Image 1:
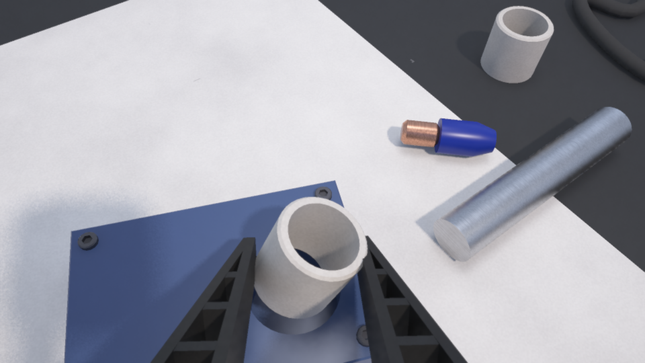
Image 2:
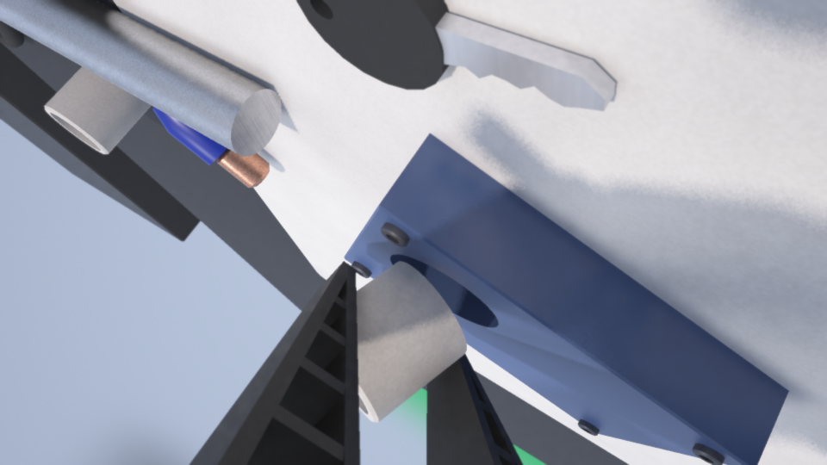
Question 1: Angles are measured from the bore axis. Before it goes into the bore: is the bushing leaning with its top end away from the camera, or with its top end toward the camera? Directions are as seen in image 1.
away
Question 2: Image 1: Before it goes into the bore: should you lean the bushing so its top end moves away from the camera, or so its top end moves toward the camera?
toward
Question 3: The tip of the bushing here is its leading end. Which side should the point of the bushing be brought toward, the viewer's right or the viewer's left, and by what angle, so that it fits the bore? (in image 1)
The viewer's right, 20°
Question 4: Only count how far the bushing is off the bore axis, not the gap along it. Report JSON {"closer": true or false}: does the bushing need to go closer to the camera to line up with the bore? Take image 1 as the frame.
{"closer": true}
